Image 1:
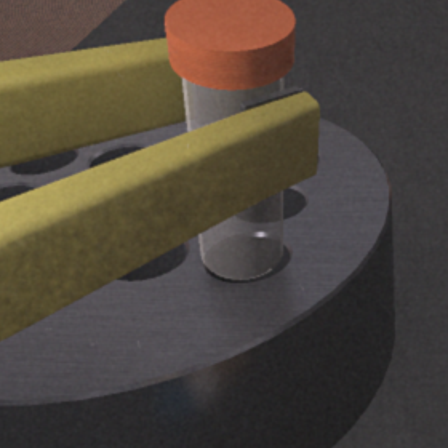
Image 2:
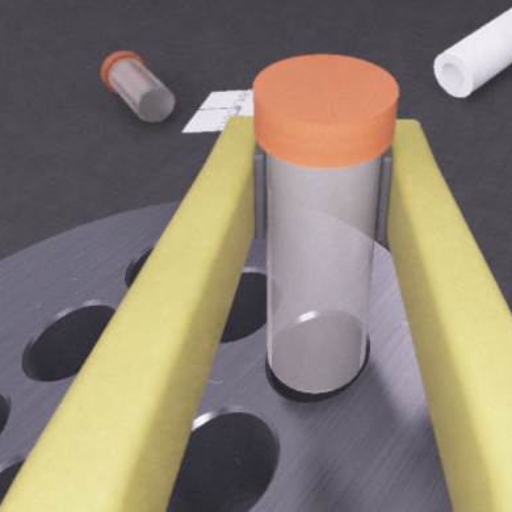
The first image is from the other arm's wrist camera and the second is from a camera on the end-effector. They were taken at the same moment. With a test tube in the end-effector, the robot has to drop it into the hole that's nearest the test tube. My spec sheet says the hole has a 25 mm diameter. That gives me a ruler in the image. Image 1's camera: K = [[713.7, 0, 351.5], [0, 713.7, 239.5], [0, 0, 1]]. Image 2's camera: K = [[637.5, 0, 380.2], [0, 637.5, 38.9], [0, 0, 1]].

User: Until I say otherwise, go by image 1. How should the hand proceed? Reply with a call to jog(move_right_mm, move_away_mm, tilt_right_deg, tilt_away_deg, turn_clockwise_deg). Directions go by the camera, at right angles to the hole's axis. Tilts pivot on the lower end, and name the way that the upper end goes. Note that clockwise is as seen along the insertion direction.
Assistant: jog(1.5, 1.0, -5, 12, 0)

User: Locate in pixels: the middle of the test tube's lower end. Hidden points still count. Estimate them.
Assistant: [242, 252]

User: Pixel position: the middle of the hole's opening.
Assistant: [248, 256]

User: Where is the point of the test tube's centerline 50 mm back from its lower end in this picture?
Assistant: [235, 111]

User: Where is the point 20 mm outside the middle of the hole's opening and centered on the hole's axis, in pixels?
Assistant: [238, 199]

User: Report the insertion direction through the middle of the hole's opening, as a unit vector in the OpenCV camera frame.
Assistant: [0.05, 0.83, 0.55]

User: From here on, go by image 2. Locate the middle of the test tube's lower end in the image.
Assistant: [316, 351]

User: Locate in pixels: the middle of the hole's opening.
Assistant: [317, 352]

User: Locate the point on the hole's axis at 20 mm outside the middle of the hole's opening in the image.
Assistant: [301, 294]

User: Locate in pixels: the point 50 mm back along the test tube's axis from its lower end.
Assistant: [322, 187]

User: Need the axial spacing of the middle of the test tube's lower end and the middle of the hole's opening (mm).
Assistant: 2.6 mm

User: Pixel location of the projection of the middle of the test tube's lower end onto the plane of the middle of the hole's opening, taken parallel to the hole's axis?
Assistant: [318, 358]

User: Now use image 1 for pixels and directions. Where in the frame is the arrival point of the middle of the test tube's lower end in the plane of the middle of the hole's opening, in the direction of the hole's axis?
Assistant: [243, 259]
